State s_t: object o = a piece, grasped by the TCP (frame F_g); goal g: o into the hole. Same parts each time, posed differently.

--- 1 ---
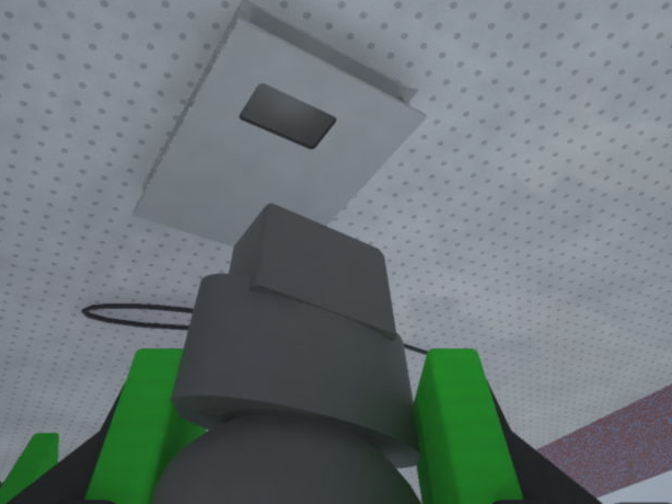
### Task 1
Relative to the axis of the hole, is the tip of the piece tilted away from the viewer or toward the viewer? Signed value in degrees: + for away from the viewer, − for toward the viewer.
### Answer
+2
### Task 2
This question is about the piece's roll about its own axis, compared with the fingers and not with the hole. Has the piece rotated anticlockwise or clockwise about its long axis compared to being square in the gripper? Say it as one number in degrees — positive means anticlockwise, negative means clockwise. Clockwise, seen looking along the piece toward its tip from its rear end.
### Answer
-32
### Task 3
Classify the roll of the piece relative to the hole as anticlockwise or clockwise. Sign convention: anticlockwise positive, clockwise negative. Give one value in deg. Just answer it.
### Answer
0
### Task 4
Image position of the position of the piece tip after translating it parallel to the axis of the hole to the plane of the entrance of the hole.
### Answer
(300, 91)

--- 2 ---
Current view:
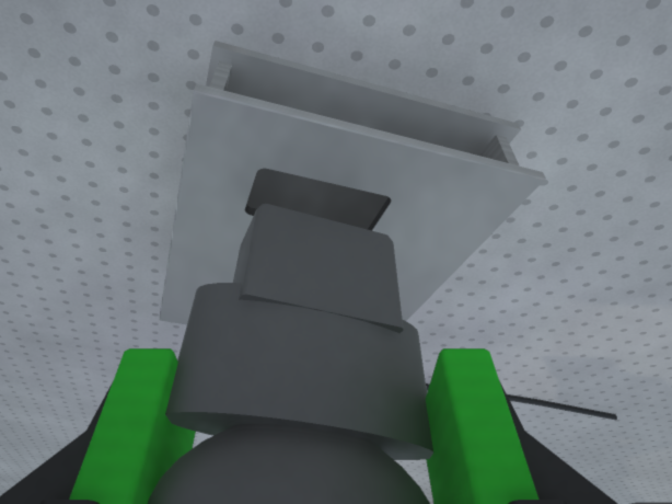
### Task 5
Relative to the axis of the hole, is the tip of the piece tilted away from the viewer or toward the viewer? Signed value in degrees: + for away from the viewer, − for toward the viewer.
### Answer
0
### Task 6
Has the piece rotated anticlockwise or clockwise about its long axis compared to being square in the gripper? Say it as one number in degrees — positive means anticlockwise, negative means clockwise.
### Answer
-20
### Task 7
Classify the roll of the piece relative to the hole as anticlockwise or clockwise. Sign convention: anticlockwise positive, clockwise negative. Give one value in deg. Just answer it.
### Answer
-3
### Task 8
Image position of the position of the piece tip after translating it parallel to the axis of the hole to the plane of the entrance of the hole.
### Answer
(317, 204)

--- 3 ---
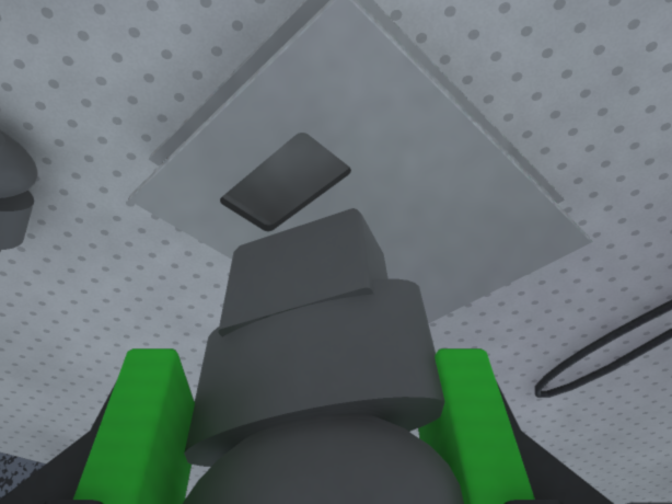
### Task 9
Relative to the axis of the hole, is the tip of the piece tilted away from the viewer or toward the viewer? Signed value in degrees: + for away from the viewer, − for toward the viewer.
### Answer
+2
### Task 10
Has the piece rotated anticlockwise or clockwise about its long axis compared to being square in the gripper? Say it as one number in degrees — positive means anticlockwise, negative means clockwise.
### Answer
+24
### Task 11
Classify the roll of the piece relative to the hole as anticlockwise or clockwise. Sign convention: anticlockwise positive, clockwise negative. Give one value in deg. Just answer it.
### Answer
-21
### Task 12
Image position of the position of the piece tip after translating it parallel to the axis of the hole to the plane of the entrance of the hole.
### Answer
(309, 197)

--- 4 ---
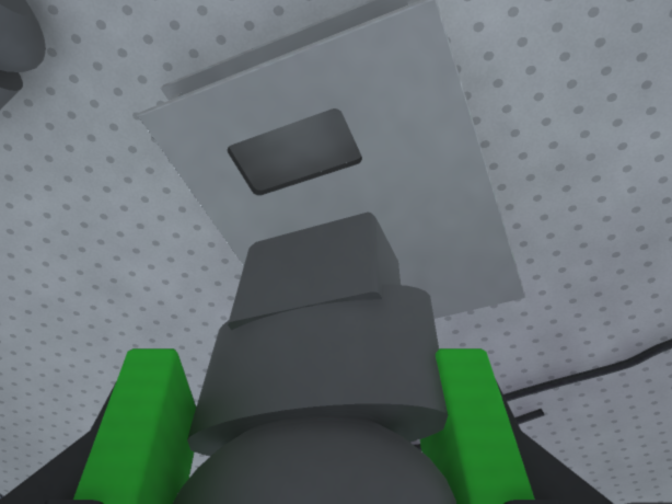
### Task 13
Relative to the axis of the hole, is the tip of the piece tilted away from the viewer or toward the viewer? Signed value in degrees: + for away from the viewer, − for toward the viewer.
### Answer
-3
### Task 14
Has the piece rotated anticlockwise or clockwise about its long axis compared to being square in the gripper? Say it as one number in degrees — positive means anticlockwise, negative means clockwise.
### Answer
+25
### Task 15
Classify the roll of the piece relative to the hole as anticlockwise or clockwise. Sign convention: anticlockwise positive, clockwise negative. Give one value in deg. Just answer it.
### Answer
+1
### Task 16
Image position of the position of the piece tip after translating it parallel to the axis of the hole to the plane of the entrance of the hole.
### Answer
(325, 188)

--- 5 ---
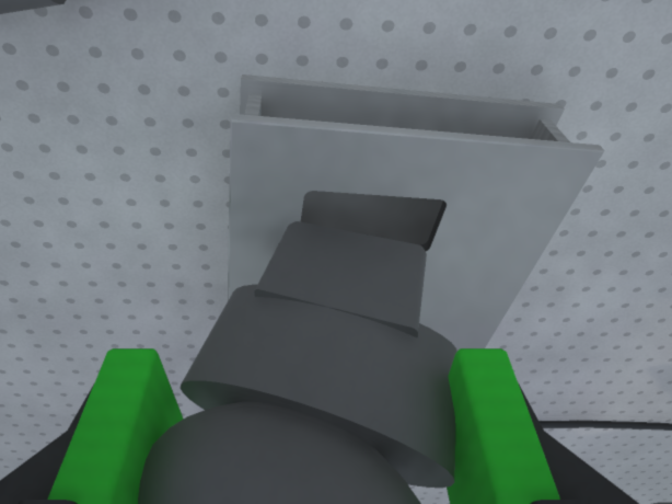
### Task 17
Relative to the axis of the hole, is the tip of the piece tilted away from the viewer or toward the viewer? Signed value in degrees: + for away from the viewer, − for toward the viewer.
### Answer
+7
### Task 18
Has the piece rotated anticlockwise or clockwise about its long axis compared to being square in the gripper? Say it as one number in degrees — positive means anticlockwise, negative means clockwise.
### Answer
+2
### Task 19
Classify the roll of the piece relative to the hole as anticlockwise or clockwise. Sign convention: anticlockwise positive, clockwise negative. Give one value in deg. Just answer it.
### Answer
+10
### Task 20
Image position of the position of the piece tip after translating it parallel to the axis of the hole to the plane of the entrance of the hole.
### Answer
(353, 238)

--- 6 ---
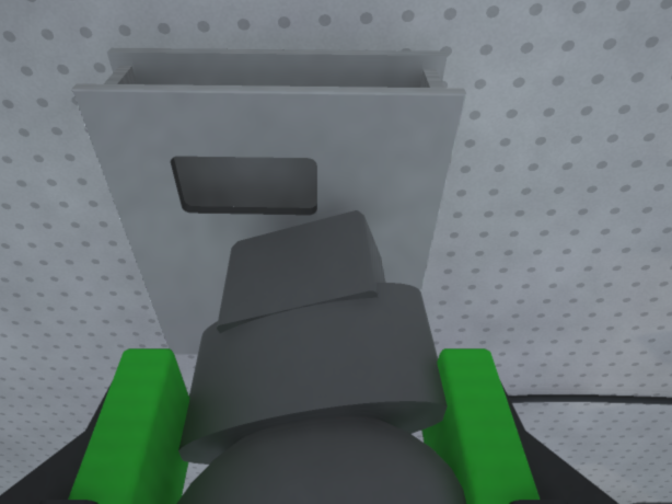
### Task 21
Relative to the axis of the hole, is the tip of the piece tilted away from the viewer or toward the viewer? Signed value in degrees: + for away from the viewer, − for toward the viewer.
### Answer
+2
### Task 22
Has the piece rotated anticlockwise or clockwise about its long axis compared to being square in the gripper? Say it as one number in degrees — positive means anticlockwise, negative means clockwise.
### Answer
+19
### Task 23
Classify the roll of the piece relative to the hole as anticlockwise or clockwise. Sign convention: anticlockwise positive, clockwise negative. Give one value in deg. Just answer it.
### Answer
+19
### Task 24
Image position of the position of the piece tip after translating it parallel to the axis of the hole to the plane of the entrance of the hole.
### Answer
(308, 221)

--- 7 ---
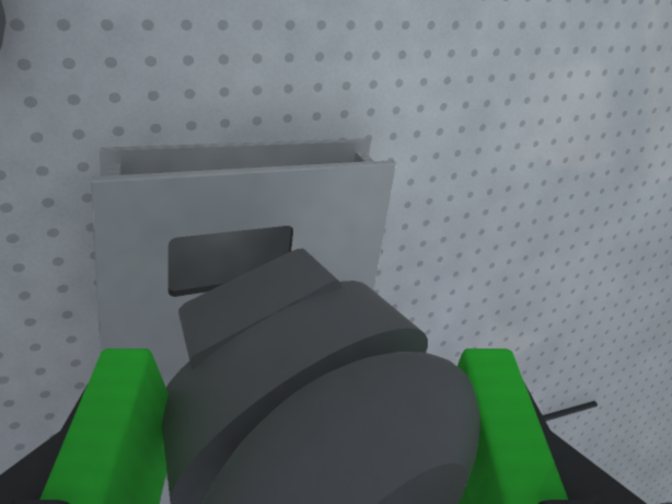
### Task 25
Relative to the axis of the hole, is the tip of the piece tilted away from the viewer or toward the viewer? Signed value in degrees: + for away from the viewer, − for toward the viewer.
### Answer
+14
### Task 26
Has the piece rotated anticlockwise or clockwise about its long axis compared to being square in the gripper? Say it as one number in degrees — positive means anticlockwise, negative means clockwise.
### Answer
+16
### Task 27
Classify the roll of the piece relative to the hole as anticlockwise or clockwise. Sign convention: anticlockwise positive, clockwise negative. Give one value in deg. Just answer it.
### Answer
+17
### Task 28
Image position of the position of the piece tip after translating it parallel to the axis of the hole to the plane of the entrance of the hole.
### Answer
(240, 259)

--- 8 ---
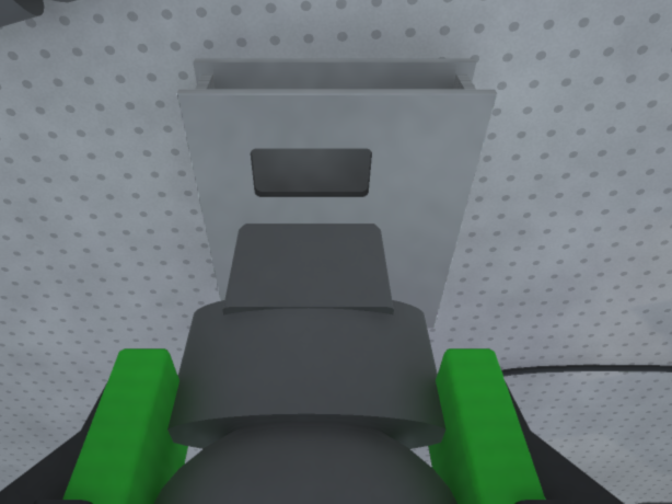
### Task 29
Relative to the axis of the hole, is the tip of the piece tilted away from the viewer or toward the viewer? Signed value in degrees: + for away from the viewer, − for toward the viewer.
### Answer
0
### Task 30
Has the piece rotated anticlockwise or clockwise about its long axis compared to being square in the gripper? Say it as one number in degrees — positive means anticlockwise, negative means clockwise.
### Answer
0
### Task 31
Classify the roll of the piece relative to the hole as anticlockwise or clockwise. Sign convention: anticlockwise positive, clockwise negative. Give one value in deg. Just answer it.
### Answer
0
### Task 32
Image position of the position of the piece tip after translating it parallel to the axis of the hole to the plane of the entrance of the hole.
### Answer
(311, 173)
